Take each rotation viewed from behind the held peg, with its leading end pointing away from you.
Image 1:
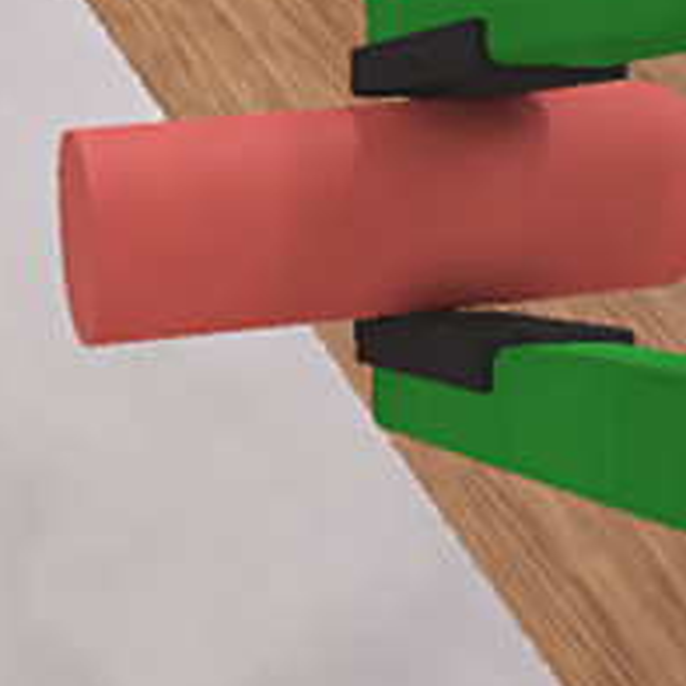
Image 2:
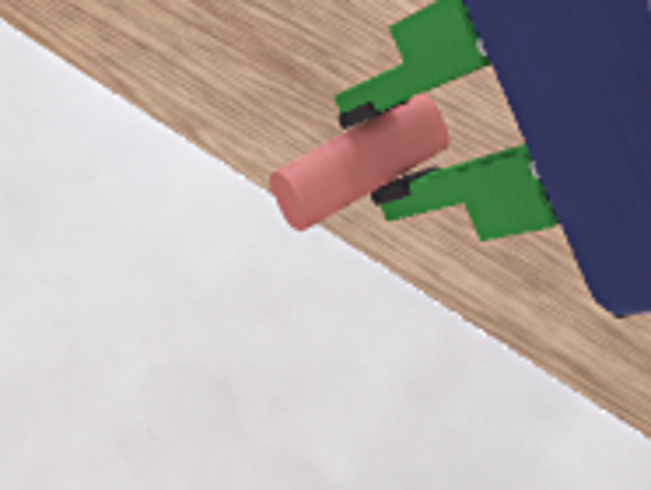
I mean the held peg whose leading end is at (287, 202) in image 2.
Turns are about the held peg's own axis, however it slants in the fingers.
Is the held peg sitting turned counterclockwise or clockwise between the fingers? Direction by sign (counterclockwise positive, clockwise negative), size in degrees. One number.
9
